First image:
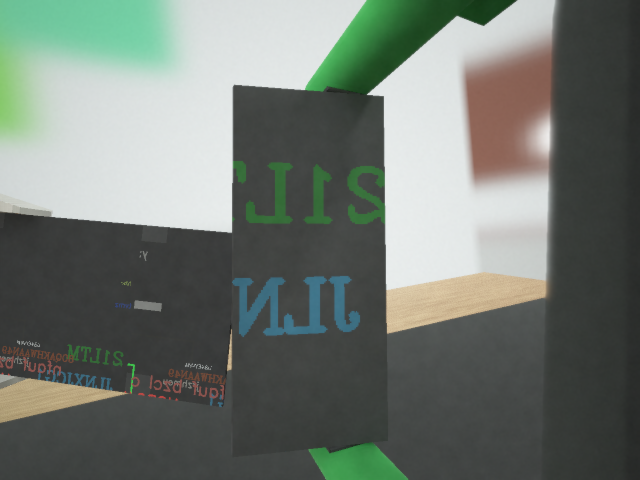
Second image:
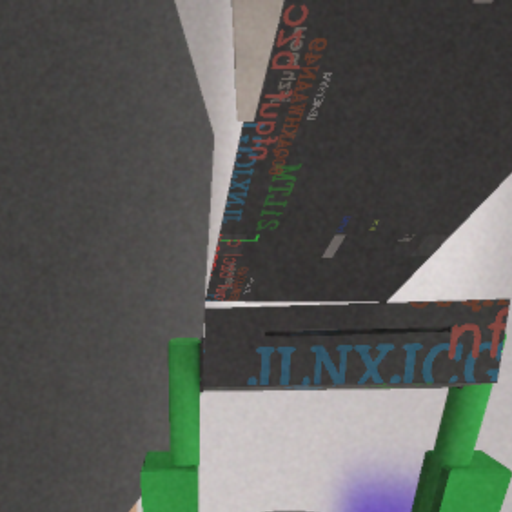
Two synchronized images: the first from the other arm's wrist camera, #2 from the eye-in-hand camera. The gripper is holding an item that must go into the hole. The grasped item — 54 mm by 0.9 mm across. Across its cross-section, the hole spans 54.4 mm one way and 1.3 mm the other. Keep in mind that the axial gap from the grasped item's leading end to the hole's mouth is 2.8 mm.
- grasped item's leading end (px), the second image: (295, 300)
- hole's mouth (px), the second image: (354, 331)
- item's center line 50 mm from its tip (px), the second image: (367, 179)
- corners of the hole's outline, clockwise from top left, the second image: (267, 331), (445, 326), (445, 331), (267, 336)
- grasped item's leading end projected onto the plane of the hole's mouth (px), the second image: (294, 302)
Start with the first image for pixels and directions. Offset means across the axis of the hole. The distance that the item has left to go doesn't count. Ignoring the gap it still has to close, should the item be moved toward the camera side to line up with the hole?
Yes
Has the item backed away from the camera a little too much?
Yes
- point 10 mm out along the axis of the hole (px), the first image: (202, 260)
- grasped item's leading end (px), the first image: (231, 319)
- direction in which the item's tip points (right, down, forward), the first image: [0.99, 0.09, -0.10]
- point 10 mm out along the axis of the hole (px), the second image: (365, 326)
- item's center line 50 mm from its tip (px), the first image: (86, 302)
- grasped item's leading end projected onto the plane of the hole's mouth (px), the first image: (241, 318)
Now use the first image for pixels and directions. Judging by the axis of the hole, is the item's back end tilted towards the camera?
no
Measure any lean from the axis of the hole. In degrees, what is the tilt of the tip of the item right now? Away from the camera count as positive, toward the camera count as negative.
-14°
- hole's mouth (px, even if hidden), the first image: (238, 260)
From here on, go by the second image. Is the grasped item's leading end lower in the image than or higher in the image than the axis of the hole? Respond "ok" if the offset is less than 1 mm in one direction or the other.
higher
